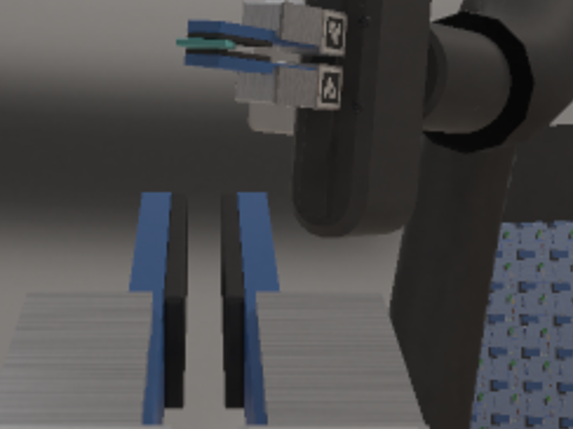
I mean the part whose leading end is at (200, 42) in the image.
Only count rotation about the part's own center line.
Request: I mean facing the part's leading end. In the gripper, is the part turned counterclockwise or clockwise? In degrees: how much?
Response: 4° counterclockwise
